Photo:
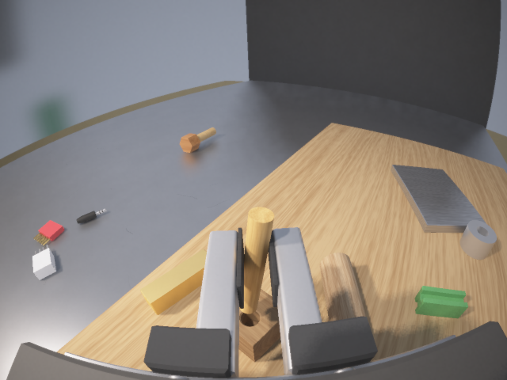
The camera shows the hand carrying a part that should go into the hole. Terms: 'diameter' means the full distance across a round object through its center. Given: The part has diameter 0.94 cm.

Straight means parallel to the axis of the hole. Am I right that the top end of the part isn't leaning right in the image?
No
